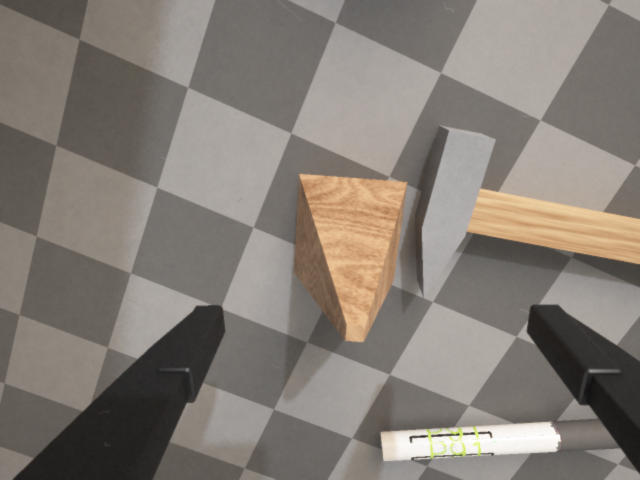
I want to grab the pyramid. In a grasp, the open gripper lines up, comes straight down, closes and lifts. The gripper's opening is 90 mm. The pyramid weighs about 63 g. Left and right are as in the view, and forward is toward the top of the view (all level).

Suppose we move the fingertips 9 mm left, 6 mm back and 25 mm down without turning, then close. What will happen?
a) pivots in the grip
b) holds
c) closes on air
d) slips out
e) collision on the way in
b

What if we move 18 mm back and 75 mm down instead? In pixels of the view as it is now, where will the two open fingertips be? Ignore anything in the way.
(264, 270) and (457, 269)

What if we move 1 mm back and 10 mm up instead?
(216, 342) and (541, 342)

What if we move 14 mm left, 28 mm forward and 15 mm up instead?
(147, 250) and (514, 247)
